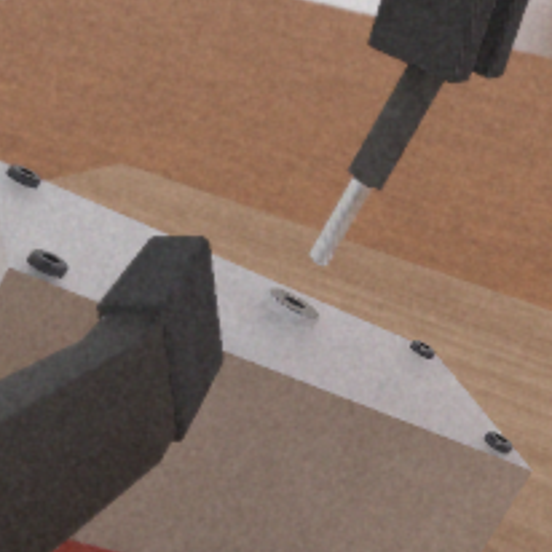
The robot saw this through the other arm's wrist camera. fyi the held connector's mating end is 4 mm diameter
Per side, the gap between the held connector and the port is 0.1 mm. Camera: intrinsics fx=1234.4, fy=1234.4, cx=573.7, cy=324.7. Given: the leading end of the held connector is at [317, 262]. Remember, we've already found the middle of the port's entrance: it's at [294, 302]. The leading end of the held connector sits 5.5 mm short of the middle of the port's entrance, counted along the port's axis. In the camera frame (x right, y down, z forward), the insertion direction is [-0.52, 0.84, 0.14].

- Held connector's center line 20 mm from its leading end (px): [369, 170]
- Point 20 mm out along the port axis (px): [350, 205]
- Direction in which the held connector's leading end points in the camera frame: [-0.52, 0.84, 0.16]
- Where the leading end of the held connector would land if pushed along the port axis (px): [302, 287]
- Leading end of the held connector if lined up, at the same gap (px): [309, 275]
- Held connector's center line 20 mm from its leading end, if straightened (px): [370, 170]

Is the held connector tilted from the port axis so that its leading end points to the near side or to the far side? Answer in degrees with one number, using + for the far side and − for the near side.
+2

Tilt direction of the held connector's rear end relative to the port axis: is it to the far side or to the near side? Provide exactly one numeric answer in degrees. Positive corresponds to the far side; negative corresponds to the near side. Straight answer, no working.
-2

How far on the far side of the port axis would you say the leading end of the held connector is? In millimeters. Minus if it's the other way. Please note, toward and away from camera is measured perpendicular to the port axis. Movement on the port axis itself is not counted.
+14

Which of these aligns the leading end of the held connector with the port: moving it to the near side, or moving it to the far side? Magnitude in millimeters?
14 mm to the near side

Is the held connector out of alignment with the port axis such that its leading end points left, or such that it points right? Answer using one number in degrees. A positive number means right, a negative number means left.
0
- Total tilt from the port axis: 2 degrees
